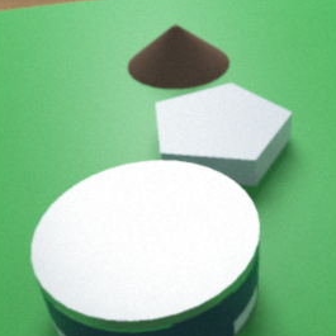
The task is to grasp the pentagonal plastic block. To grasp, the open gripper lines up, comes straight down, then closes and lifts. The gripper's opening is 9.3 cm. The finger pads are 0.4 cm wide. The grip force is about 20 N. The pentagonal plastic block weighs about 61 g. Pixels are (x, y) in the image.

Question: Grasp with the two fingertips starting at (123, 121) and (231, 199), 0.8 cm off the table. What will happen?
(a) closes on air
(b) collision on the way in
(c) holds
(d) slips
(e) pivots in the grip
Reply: d
